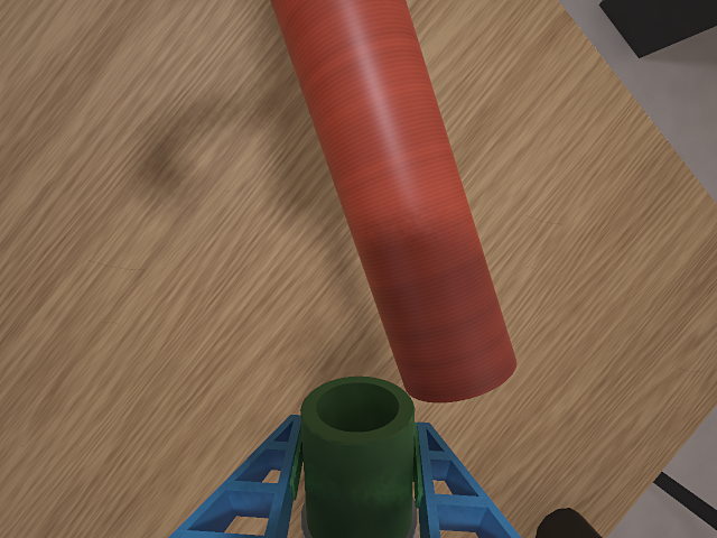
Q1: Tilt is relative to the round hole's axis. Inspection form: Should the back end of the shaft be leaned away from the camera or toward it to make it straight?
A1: The back end should be leaned 4° toward the camera.
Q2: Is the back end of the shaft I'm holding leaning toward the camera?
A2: No.
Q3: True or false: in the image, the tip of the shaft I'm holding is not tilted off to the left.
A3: True
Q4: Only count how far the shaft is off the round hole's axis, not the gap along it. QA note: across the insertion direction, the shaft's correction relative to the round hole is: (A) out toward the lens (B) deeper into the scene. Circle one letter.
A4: B
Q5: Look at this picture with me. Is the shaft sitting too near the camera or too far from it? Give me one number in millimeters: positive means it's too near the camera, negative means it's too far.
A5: +22.6 mm
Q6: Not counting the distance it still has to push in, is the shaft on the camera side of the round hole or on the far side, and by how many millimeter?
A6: On the camera side, 22.6 mm.
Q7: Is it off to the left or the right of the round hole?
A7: right
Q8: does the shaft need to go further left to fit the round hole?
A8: yes
